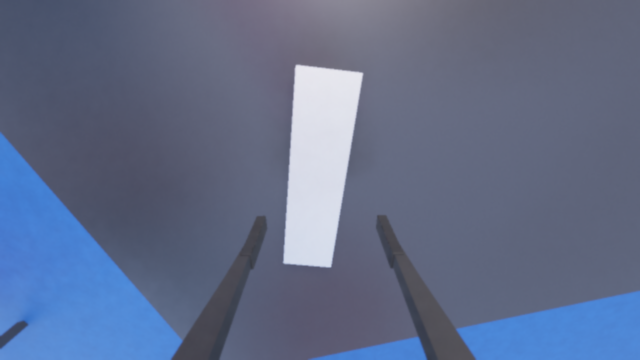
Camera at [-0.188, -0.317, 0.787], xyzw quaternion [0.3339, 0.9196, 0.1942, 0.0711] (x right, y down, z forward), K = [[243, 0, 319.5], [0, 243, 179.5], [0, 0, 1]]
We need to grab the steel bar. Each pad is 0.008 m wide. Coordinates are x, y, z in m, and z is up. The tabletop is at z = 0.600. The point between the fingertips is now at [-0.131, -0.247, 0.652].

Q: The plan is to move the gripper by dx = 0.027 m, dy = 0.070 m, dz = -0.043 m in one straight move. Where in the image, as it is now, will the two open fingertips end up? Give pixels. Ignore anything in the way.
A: [308, 260] and [385, 260]

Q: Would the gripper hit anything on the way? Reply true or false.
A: true

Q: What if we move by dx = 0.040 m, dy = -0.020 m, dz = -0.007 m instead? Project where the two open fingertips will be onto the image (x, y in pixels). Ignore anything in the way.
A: [208, 229] and [310, 228]

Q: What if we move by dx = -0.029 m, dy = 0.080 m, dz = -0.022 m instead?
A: [368, 251] and [456, 250]

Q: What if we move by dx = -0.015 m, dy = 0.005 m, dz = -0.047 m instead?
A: [295, 184] and [382, 183]
